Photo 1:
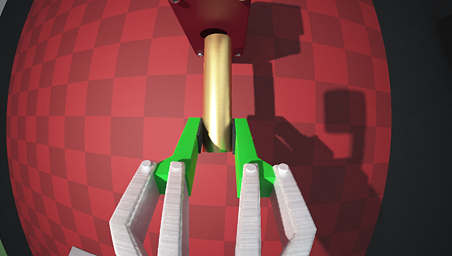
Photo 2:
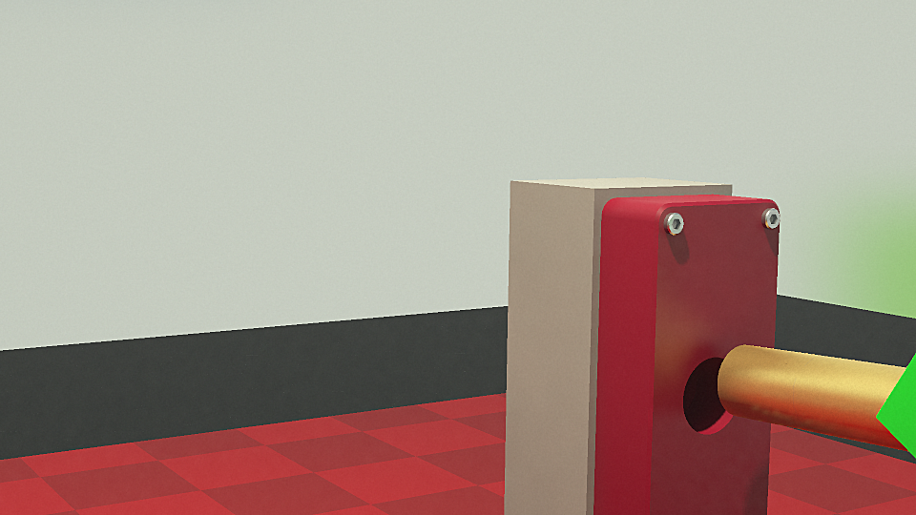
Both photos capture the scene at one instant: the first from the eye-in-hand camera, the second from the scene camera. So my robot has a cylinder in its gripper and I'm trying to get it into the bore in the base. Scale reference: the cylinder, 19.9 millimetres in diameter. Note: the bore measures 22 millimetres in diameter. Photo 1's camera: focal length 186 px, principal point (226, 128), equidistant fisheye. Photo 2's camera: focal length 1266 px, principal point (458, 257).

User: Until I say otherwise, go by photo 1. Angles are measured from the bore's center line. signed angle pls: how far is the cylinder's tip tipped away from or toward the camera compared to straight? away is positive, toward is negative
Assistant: +3°
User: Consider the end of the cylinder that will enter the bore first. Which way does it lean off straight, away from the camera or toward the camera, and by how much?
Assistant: Away from the camera, 3°
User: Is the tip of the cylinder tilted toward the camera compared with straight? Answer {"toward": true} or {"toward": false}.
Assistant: {"toward": false}
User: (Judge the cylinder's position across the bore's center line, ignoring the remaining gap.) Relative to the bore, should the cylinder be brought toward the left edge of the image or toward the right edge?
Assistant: It should be brought toward the left edge.
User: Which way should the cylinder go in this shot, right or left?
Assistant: It should go left.
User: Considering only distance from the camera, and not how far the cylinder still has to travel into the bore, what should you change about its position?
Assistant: Move it farther from the camera
